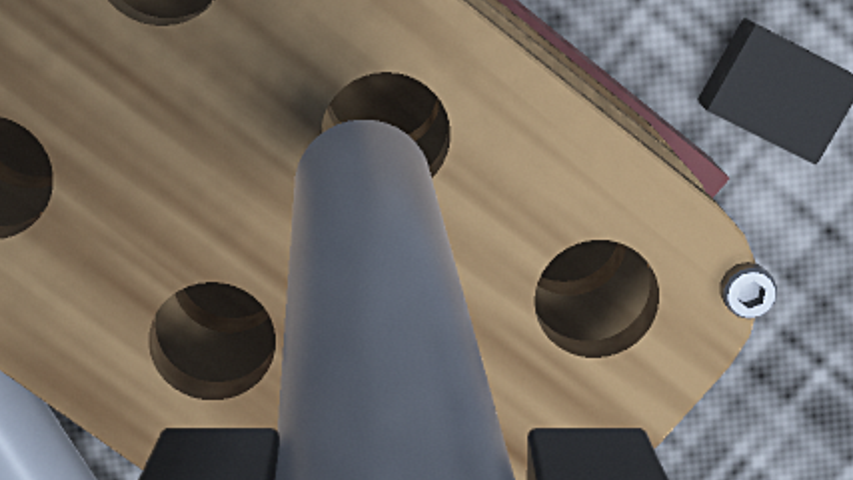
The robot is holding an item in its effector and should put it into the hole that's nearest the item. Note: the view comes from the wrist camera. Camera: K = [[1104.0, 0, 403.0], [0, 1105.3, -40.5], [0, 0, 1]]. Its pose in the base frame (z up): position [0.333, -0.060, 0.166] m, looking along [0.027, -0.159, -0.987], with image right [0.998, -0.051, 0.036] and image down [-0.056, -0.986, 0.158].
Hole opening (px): (385,135)
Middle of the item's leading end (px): (362,185)
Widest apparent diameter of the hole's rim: 130 px
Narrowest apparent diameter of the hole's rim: 124 px
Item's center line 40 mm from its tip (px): (384,401)
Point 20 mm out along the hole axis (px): (389,199)
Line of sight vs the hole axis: 18.1°
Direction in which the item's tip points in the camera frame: [-0.07, -0.16, 0.98]
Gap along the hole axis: 14.6 mm
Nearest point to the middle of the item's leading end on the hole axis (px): (388,180)
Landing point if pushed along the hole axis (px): (362,139)
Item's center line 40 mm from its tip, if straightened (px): (362,402)
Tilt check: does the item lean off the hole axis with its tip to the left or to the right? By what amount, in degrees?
Left, 2.1°
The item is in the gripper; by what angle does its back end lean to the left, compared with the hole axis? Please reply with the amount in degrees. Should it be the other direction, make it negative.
-2.1
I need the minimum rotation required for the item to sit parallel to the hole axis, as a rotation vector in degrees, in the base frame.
[0, -2, 0]
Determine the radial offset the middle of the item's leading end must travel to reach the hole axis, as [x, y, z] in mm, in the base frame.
[2.7, 0.4, 0.0]
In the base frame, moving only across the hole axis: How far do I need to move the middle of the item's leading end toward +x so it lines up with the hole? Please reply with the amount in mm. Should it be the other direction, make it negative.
2.7
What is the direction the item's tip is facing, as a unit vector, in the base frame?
[-0.04, 0.00, -1.00]
